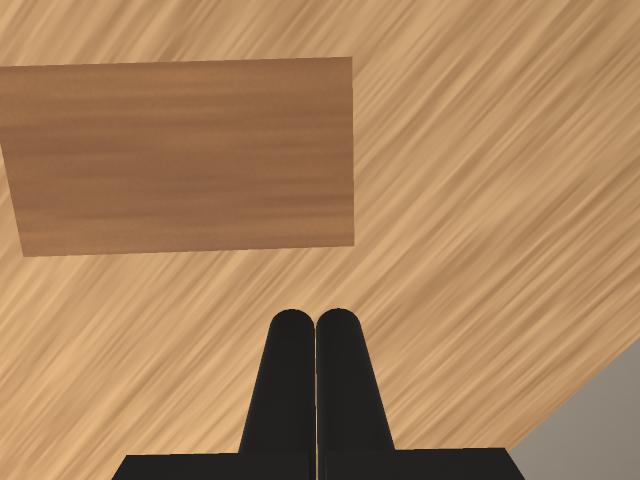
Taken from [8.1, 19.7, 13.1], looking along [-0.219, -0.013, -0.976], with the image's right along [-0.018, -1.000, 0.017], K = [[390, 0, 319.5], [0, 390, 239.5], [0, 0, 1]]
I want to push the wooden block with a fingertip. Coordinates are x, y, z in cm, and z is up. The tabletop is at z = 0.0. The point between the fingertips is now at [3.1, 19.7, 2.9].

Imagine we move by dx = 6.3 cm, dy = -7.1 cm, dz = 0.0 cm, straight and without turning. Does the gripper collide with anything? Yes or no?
No

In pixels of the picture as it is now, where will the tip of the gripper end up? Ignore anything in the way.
[594, 93]
